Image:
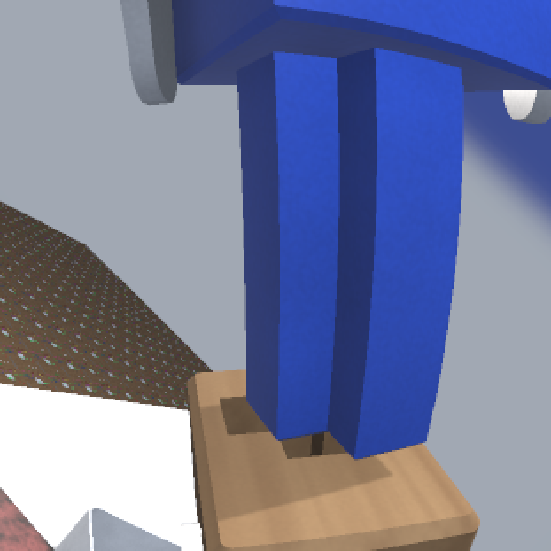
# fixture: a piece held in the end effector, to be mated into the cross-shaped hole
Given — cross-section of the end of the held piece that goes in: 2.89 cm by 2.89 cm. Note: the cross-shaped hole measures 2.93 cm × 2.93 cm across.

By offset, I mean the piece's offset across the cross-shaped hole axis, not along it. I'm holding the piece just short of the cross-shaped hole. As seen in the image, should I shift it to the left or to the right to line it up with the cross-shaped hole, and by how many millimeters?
To the left, 6 mm
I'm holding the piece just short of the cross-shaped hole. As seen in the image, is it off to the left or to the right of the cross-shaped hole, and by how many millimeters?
To the right, 6 mm
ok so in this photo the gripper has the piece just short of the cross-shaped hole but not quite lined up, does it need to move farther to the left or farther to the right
farther to the left
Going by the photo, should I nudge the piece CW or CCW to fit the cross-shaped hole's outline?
Nudge it 10.7° CW.
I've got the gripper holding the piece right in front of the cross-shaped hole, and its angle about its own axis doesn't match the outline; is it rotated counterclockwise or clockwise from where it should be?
It's rotated 10.7° counterclockwise from where it should be.
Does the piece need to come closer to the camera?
No.
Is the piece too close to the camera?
Yes.
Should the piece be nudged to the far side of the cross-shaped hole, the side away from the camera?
Yes
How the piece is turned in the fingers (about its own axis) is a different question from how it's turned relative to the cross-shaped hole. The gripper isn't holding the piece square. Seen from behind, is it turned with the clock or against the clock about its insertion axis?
It's turned against the clock.
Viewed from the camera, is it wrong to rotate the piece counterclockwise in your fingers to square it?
Yes
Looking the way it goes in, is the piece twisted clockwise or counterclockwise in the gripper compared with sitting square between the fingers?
It's twisted counterclockwise in the gripper.
